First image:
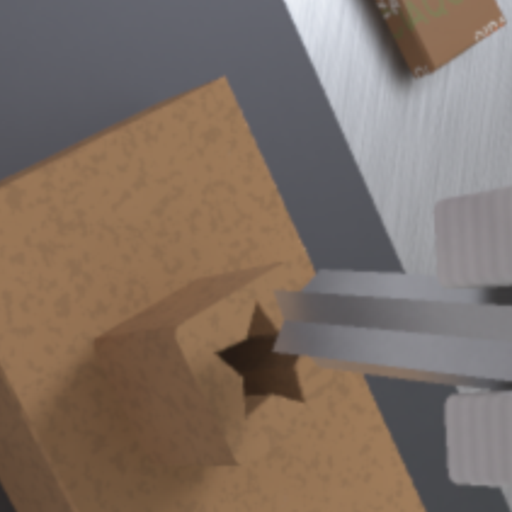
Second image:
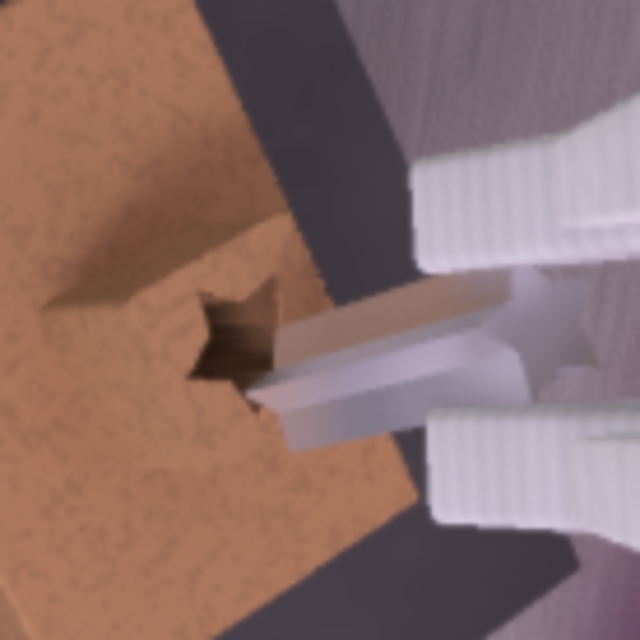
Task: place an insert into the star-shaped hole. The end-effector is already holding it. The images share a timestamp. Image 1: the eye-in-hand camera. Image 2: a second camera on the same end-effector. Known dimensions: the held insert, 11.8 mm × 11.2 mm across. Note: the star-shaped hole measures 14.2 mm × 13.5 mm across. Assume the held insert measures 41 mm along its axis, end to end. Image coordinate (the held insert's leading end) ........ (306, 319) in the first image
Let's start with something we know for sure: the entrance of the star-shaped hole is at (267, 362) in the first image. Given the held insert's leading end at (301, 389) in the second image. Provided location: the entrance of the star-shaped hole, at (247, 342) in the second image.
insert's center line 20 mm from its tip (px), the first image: (416, 329)
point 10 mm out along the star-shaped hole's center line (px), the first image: (312, 357)
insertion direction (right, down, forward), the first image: [-0.58, 0.03, 0.81]
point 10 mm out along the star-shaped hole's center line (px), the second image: (298, 341)
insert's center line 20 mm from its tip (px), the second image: (407, 361)
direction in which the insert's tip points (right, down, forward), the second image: [-0.46, 0.10, 0.88]
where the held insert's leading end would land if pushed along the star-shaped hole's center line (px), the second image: (251, 389)
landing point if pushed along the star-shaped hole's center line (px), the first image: (263, 325)

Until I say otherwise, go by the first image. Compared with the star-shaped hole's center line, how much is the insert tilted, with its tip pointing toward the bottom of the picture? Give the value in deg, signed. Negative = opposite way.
-8

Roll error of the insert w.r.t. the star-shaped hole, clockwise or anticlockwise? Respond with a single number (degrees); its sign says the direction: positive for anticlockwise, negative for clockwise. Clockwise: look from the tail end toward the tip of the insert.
-25

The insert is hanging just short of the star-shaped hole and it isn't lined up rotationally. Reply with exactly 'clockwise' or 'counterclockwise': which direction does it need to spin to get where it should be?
counterclockwise

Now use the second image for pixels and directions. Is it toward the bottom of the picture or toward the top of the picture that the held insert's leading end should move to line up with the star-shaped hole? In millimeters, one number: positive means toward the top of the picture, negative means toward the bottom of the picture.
+5

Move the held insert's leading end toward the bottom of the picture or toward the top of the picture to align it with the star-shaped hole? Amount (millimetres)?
up, 5 mm

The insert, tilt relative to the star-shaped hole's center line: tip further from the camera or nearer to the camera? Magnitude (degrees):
further, 3 deg

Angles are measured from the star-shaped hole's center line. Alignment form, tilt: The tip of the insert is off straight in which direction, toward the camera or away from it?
The tip is off straight by 3° away from the camera.
